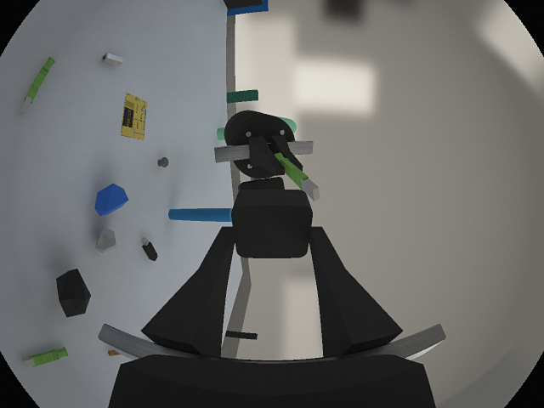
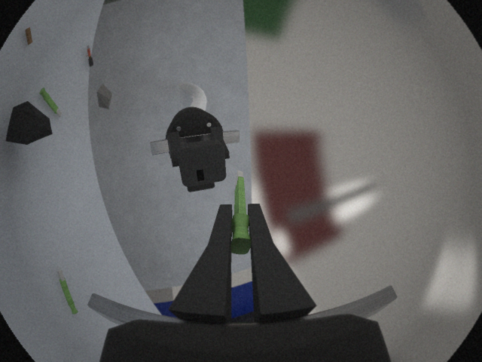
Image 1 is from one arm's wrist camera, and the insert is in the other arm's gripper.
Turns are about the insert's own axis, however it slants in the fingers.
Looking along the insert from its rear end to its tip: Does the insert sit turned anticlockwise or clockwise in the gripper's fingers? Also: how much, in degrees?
clockwise, 15 degrees
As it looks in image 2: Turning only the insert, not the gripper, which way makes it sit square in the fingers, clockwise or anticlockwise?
anticlockwise
